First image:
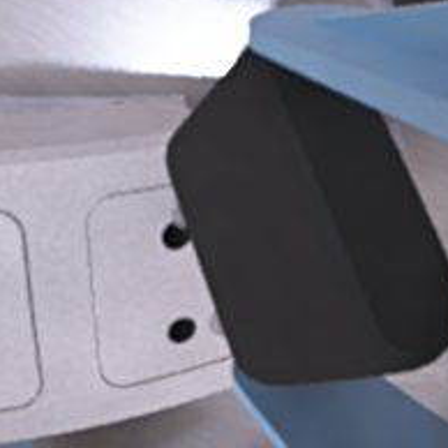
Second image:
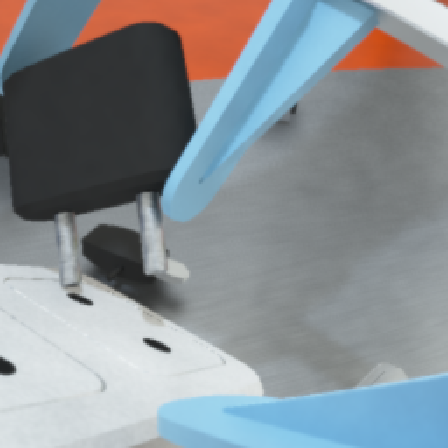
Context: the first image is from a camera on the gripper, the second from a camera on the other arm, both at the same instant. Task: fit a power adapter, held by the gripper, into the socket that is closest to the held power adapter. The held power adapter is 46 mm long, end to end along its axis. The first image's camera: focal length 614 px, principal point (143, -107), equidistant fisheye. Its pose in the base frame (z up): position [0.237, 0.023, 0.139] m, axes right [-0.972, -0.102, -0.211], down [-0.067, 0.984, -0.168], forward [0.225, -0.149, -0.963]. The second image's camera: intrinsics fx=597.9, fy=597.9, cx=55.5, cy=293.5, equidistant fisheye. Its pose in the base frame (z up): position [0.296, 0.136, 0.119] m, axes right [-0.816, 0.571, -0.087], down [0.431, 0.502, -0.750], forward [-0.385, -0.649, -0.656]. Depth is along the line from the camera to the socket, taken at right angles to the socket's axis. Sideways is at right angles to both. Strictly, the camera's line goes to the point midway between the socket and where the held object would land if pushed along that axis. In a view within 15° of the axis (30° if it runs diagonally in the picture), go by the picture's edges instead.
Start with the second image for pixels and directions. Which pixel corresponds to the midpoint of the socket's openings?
(117, 321)
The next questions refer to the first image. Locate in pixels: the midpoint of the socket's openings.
(179, 284)
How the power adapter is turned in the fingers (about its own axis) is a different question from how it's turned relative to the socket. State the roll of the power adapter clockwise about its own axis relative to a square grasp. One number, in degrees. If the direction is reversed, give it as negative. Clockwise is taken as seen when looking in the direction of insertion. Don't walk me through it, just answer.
0
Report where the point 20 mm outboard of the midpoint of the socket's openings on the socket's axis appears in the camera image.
(240, 332)
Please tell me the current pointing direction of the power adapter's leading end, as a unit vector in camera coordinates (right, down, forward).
[-0.28, 0.68, 0.68]
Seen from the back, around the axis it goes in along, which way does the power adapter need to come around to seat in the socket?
Clockwise
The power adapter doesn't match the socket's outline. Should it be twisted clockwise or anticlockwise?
clockwise
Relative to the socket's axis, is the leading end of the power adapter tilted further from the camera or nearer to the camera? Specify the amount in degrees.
Further, 25°
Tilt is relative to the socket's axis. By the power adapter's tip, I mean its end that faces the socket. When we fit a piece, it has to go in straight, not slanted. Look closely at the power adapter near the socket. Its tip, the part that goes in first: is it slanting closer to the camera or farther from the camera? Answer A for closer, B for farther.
B
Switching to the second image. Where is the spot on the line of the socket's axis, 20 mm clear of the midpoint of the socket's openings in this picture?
(157, 220)
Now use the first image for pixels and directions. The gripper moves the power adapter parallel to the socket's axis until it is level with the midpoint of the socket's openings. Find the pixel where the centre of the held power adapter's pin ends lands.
(184, 257)
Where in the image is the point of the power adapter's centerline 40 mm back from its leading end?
(335, 199)
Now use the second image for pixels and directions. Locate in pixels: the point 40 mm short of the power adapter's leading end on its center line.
(89, 83)
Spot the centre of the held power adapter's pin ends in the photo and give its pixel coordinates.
(112, 280)
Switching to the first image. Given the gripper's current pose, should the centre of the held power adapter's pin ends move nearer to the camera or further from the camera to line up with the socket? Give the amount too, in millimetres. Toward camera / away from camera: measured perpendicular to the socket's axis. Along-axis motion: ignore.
Further, 3 mm
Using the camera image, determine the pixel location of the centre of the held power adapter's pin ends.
(201, 269)
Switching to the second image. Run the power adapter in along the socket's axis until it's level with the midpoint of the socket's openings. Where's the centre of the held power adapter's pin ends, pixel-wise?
(101, 309)
